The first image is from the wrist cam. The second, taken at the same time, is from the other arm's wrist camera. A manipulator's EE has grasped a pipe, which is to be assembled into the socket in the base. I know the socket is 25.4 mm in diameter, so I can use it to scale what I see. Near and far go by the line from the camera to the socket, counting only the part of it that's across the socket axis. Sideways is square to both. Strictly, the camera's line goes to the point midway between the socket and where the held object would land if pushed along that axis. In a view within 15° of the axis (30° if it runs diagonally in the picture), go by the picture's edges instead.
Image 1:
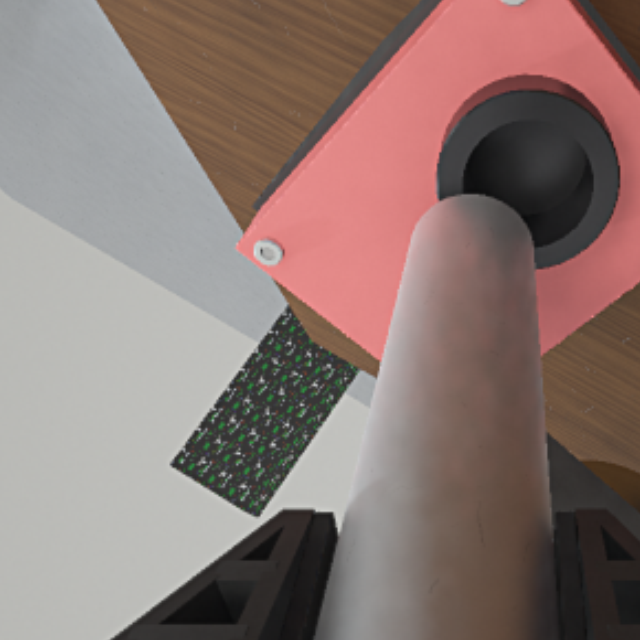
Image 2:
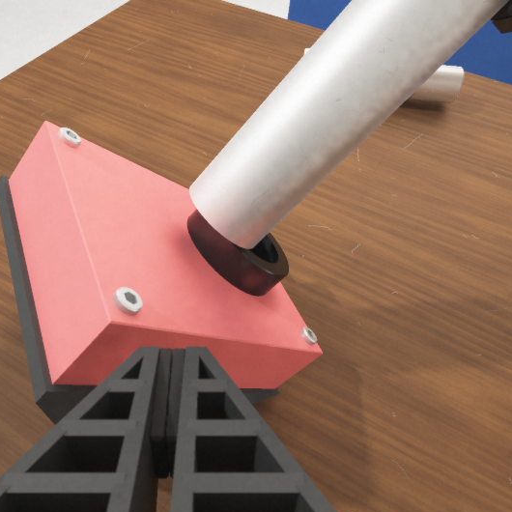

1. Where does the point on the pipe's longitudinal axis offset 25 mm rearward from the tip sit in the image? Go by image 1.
(466, 318)

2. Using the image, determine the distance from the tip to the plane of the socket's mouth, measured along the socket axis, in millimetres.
2.3 mm

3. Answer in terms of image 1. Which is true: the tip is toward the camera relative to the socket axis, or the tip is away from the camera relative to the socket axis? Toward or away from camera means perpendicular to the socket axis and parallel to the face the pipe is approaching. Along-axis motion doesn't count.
away

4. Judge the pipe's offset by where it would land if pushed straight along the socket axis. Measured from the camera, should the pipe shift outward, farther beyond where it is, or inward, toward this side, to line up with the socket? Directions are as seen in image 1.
Inward

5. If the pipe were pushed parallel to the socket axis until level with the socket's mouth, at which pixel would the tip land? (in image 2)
(217, 221)

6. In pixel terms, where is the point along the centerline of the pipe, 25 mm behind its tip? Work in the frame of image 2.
(285, 150)

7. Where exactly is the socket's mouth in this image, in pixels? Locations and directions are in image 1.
(527, 188)

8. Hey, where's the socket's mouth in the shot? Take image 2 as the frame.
(250, 232)

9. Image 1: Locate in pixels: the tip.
(472, 254)

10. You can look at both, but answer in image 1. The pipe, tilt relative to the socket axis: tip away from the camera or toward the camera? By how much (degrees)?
away, 1°

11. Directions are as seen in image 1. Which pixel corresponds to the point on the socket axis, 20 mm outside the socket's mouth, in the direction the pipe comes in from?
(530, 233)

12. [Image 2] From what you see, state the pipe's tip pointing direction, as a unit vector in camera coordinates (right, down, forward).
[-0.65, 0.63, 0.43]

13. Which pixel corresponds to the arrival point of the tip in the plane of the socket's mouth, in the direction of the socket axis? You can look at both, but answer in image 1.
(472, 249)

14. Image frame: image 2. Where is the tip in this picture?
(223, 216)

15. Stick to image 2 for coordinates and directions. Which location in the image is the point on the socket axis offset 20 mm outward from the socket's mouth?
(296, 187)

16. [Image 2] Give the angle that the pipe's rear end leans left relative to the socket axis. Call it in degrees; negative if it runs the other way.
0
